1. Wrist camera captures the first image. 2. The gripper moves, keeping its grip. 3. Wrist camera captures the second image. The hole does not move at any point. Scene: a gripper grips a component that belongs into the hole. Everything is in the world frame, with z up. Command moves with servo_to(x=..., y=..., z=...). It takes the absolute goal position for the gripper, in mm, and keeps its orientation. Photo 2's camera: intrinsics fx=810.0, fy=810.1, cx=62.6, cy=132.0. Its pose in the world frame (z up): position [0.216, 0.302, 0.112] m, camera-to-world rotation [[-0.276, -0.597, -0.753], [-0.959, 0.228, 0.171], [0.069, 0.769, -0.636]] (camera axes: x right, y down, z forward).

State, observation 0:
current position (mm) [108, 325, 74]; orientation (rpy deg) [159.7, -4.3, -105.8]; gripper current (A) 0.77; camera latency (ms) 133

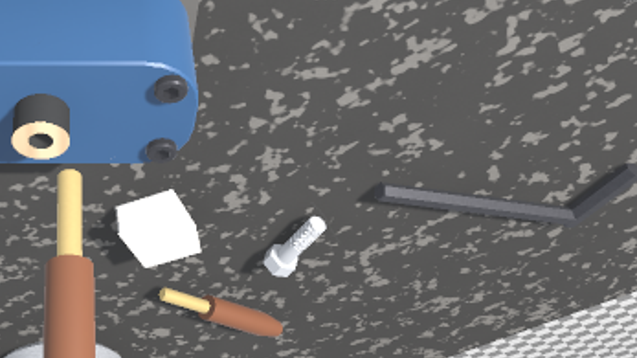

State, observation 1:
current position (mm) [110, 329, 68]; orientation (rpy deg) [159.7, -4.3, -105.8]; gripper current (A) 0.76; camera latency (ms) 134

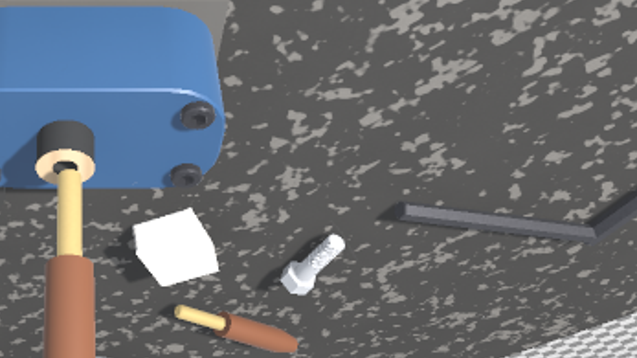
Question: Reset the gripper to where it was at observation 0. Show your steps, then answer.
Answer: Now at [110, 329, 68]
Move by [-2, -4, 6]
x: 110 - 2 = 108
y: 329 - 4 = 325
z: 68 + 6 = 74
Final answer: servo_to(x=108, y=325, z=74)
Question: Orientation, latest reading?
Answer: [159.7, -4.3, -105.8]
